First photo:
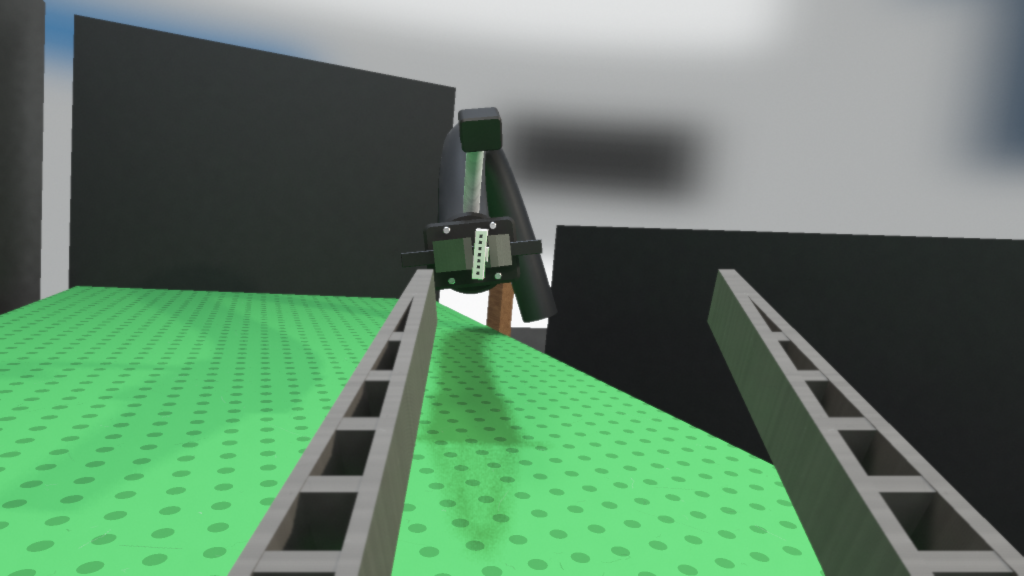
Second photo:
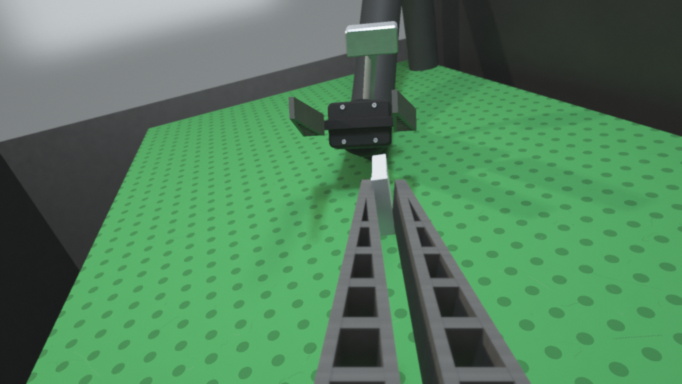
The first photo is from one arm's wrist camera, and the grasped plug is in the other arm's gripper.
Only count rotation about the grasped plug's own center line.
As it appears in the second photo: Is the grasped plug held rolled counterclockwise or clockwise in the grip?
Counterclockwise

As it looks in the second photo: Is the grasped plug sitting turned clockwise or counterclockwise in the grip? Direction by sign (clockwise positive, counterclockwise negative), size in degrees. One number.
-11

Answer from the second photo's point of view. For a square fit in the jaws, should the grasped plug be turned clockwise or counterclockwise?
Clockwise

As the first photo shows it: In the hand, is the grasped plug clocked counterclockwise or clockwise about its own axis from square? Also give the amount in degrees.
11 degrees clockwise
